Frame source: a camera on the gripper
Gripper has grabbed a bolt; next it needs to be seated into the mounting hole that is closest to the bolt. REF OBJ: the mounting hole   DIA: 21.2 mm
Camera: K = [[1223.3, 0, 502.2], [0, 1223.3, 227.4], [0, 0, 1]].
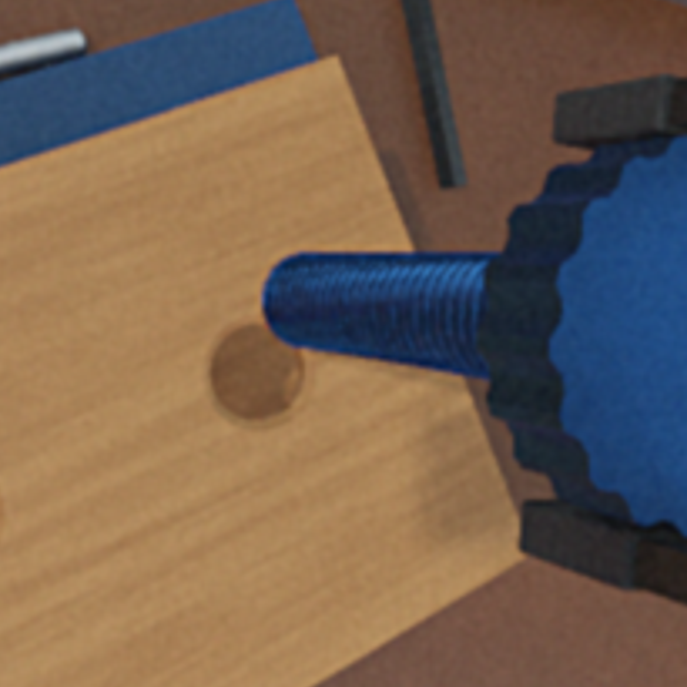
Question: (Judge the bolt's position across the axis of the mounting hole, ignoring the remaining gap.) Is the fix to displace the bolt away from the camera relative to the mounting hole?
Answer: No
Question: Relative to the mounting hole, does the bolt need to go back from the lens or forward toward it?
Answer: Forward toward the lens, 2.2 mm.
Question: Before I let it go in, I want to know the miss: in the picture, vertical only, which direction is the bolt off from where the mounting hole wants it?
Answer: Up
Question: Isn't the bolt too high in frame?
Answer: Yes
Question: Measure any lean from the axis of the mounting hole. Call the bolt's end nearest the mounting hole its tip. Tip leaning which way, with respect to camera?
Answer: Toward the camera.
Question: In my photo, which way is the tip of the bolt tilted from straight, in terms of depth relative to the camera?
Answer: Toward the camera
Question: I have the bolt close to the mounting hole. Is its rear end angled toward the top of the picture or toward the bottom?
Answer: Bottom
